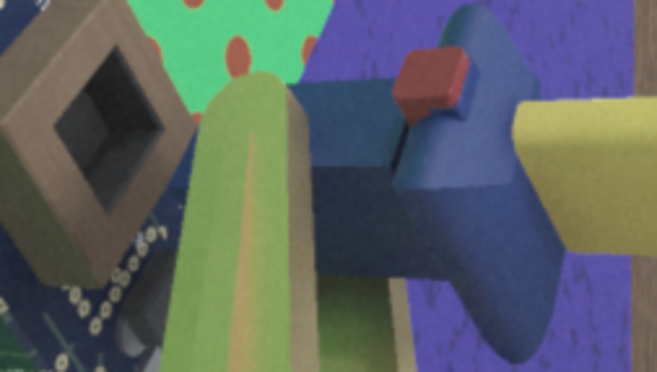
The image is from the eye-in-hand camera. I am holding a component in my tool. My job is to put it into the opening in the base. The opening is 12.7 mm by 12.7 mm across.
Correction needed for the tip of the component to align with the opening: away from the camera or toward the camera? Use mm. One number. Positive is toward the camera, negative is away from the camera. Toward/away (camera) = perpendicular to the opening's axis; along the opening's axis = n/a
5.1
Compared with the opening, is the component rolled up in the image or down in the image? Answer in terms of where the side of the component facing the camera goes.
Down
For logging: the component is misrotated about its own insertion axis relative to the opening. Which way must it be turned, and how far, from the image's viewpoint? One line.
clockwise 5.8 degrees
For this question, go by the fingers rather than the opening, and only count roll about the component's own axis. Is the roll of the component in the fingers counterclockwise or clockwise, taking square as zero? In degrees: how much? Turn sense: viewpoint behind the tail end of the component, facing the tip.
Clockwise, 5.3°
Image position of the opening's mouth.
(112, 128)
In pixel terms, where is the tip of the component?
(209, 178)
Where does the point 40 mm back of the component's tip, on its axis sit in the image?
(547, 178)
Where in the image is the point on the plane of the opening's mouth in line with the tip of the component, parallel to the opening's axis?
(140, 177)
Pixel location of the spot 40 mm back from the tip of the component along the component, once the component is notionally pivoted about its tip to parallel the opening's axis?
(547, 178)
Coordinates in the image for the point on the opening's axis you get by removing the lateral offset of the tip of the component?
(181, 126)
